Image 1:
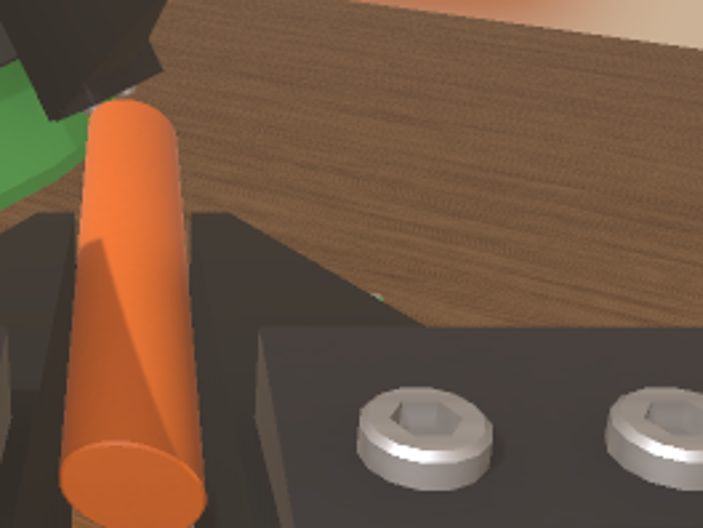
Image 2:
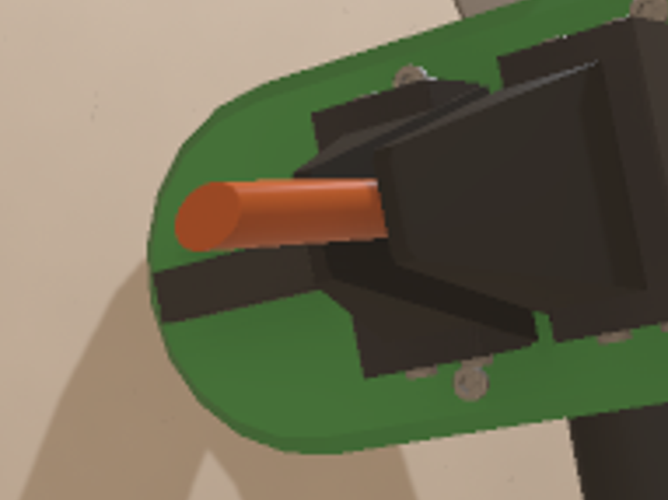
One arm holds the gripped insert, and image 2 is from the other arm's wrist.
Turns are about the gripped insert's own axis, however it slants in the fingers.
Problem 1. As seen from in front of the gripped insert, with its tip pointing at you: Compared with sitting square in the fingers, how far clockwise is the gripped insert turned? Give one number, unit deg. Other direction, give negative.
-22.2
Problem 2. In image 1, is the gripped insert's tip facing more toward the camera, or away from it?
Away
